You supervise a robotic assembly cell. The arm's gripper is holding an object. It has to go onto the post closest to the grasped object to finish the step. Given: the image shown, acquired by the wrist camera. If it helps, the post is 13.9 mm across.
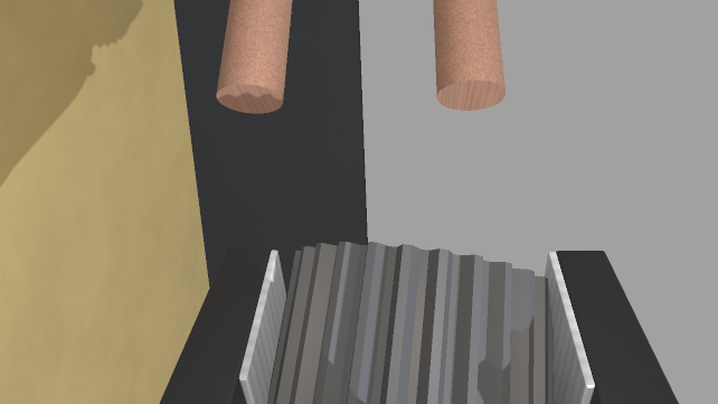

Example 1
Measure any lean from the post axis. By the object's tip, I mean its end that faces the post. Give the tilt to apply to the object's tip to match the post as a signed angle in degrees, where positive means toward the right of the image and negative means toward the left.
-7°
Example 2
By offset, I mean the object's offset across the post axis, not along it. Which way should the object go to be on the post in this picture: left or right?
right
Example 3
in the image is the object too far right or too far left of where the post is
too far left
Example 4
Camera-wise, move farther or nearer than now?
Farther
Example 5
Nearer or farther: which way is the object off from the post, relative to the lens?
Nearer
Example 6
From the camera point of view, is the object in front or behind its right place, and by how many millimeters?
In front, 11.7 mm
